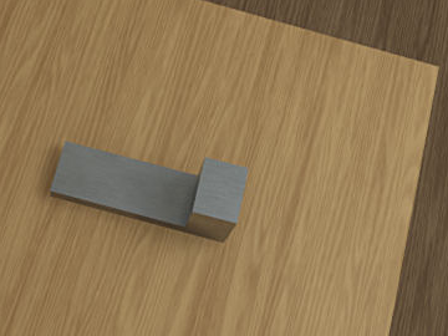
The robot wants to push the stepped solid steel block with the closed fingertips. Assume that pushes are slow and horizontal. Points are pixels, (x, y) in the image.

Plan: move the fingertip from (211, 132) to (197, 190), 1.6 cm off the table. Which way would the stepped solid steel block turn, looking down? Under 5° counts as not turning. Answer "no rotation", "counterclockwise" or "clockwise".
clockwise

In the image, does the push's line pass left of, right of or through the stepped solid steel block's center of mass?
Right of it

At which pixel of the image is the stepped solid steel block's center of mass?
(171, 193)
